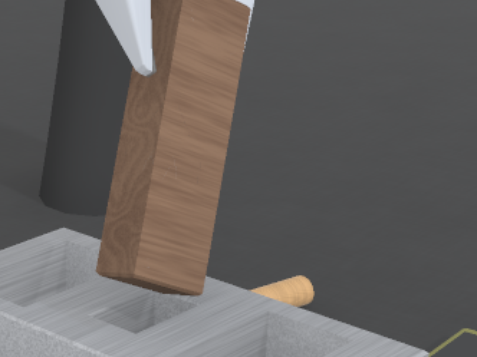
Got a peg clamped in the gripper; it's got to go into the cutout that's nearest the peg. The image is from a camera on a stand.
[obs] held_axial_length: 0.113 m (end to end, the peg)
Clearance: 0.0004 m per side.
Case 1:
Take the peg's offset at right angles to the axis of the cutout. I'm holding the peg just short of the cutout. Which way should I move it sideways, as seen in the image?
Left.
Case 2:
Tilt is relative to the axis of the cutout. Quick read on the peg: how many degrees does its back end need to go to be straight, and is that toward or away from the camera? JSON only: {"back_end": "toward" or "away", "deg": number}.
{"back_end": "toward", "deg": 29}
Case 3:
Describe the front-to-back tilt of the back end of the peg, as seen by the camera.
Leaning away from the camera
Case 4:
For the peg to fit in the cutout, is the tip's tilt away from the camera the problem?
No
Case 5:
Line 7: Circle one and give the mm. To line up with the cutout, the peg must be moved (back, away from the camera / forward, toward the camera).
Back, away from the camera, 2 mm
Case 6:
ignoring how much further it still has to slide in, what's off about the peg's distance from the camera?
it's too close
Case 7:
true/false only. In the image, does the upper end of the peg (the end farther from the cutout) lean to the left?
false
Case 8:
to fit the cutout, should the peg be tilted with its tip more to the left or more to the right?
right
